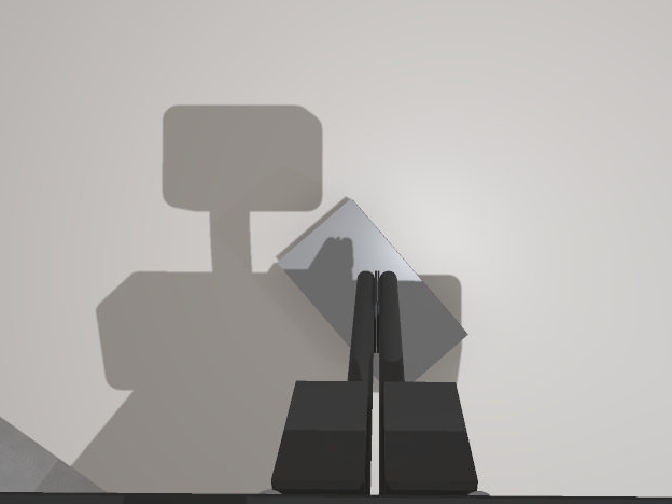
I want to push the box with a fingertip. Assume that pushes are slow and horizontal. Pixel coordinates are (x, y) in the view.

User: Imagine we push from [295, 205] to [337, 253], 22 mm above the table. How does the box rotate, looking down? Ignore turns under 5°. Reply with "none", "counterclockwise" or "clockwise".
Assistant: none
